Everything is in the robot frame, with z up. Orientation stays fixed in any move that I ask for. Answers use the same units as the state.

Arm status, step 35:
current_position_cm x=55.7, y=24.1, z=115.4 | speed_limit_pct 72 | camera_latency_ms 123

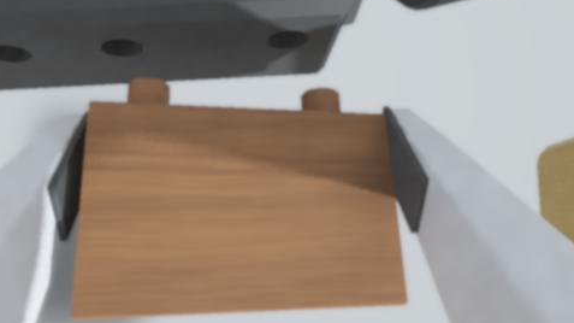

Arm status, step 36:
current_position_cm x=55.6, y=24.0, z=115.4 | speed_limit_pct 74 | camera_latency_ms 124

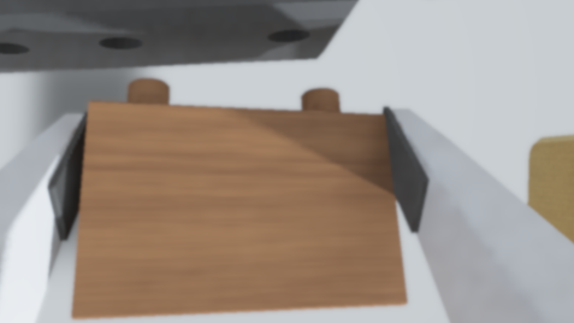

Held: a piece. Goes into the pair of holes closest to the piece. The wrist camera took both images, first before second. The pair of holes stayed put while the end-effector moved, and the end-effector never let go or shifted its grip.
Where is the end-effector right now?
x=55.6, y=24.0, z=115.4
